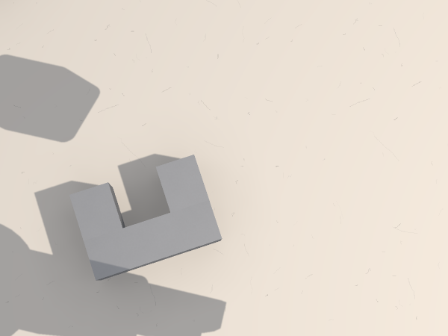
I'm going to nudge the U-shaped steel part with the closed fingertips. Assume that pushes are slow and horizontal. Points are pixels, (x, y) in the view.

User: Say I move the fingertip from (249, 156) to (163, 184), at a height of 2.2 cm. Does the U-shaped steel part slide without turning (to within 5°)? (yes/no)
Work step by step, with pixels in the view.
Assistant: In the view, it goes mostly left.
The center of mass is at (148, 223).
The push's line passes above the center of mass.
Pushing left, above the center of mass, turns it counterclockwise.
Answer: no
